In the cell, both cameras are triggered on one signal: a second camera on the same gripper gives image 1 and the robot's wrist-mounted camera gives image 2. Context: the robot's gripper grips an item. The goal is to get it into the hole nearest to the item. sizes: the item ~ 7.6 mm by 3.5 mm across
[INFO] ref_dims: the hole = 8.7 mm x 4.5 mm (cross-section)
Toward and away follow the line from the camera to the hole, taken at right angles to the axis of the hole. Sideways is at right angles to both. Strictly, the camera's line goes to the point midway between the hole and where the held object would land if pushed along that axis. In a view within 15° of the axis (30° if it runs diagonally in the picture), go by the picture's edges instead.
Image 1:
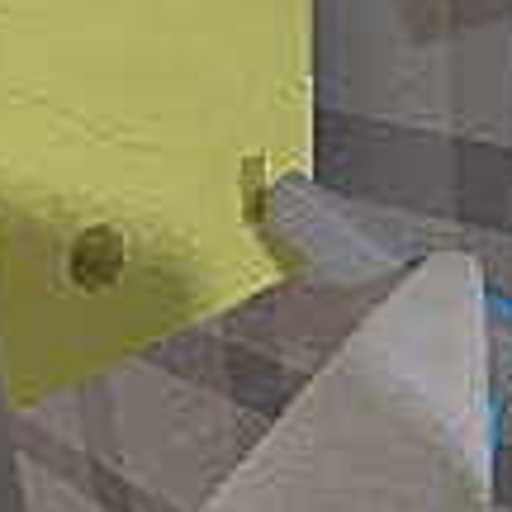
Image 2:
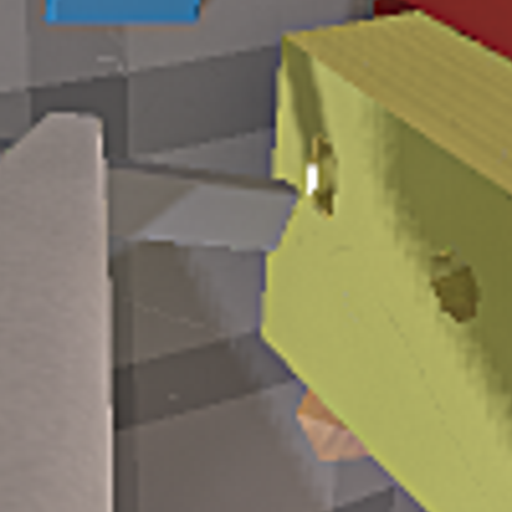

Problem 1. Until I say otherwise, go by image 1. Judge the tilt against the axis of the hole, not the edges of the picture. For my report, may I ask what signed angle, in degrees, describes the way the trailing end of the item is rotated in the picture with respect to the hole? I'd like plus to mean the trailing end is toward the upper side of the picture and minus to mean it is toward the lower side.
-17°

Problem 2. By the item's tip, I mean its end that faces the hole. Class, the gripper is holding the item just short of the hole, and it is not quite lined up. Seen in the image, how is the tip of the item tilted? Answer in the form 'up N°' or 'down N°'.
up 17°

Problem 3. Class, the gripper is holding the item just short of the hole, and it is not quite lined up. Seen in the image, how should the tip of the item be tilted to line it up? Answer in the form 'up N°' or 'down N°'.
down 17°

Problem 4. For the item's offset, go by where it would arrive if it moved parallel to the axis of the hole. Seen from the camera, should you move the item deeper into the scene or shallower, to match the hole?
Deeper

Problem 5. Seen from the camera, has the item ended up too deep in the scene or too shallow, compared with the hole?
Too shallow

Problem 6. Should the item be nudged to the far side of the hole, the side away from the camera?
Yes
